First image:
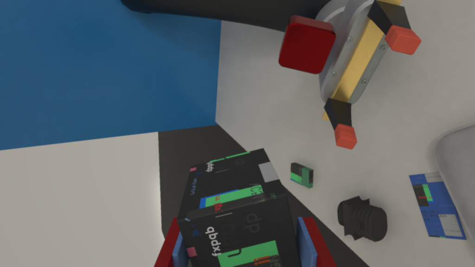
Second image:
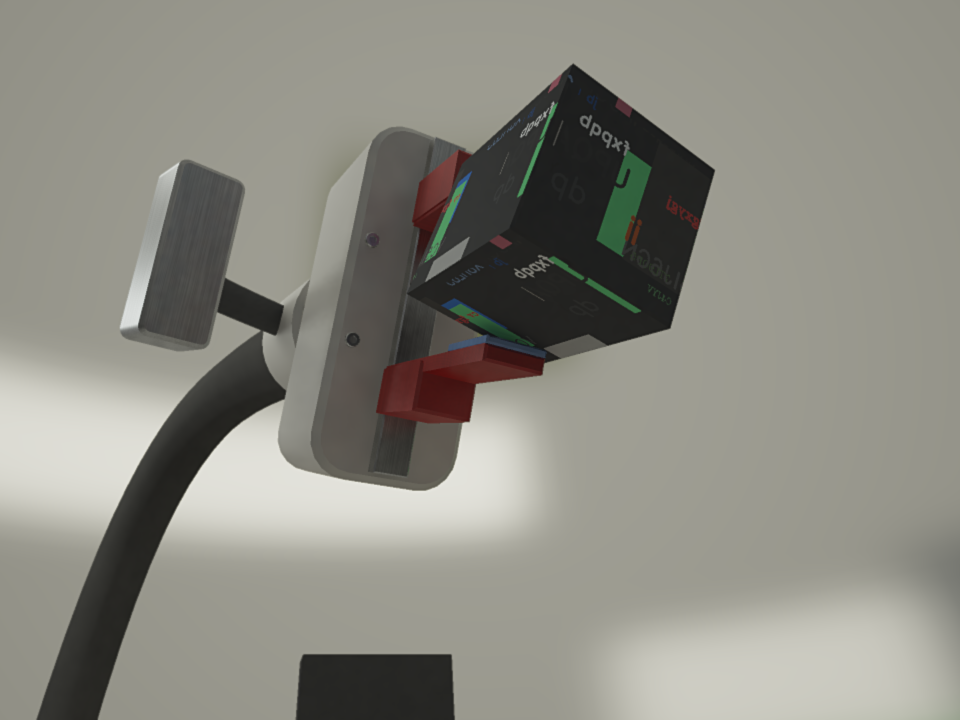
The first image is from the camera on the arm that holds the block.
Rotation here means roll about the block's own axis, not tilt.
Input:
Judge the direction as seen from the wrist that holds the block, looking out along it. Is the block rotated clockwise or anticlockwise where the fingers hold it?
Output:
Anticlockwise
